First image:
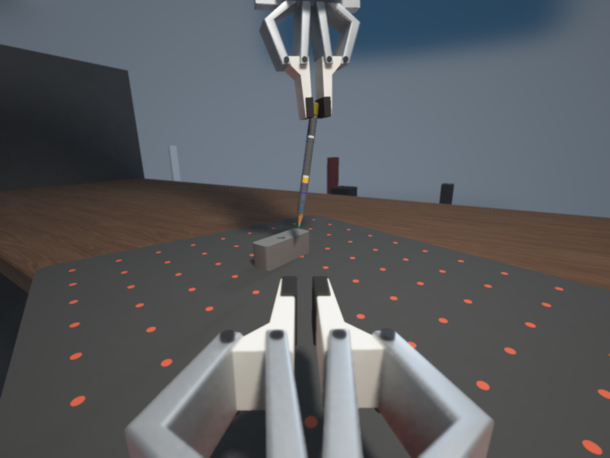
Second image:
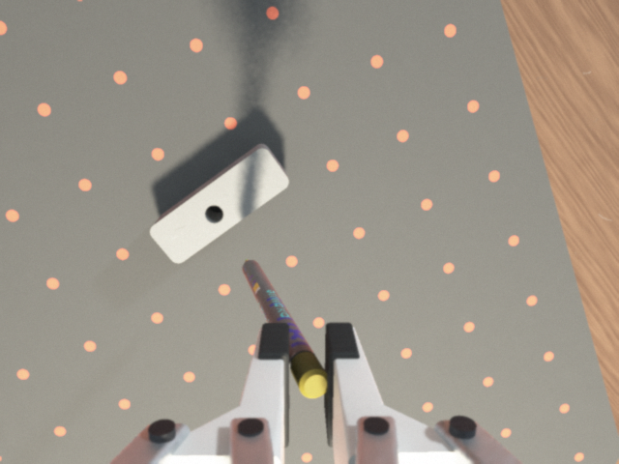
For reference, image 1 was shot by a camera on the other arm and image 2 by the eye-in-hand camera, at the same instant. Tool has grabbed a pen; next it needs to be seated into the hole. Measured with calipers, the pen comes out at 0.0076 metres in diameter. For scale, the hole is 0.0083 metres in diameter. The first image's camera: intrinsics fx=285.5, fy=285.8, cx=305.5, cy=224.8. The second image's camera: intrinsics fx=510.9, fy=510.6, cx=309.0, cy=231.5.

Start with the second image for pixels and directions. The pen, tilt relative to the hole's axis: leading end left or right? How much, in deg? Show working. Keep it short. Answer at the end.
Leading end at (246, 259)
50 mm back along its center line: (266, 295)
If it were straight, that would be at (243, 302)
The difference has a component of 22.6 px right
At about 2.82 px/mm, that's 22.6 / 2.82 = 8.0 mm
Its tail end leans asin(8.0 / 50) = 9° that way, so its leading end points left
So: Left, 9°

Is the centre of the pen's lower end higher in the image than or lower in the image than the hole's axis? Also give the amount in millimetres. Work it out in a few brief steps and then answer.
Leading end at (246, 259), hole at (214, 214)
Gap along the axis ≈ 14.8 mm
Pushed straight in, it lands at (246, 250)
Its miss has a component of 37.1 px down in the image
Scale that way ≈ 2.05 px/mm
Offset = 37.1 / 2.05 = 18.1 mm
So: Lower, 18.1 mm

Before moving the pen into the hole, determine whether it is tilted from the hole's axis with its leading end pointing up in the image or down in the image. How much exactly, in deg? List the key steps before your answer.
Leading end at (246, 259)
50 mm back along its center line: (266, 295)
If it were straight, that would be at (243, 302)
The difference has a component of 5.1 px up in the image
At about 2.62 px/mm, that's 5.1 / 2.62 = 1.9 mm
Its tail end leans asin(1.9 / 50) = 2° that way, so its leading end points down in the image
So: Down, 2°

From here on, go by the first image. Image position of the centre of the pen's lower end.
(298, 227)

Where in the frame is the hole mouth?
(280, 237)

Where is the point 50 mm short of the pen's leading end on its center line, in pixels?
(305, 175)

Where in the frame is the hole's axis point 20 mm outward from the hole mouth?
(280, 218)

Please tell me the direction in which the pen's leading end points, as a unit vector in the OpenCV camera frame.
[-0.13, 0.98, 0.18]

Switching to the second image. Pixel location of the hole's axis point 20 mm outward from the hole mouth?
(210, 224)

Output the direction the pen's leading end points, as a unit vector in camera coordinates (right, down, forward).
[-0.26, -0.21, 0.94]

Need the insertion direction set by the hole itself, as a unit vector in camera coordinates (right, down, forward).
[-0.10, -0.25, 0.96]

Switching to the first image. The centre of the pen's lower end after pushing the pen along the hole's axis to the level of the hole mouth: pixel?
(299, 241)

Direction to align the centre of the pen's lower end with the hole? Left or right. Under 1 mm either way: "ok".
Left

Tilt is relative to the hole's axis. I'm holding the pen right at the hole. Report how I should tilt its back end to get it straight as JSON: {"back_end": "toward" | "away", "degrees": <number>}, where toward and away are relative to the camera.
{"back_end": "toward", "degrees": 4}
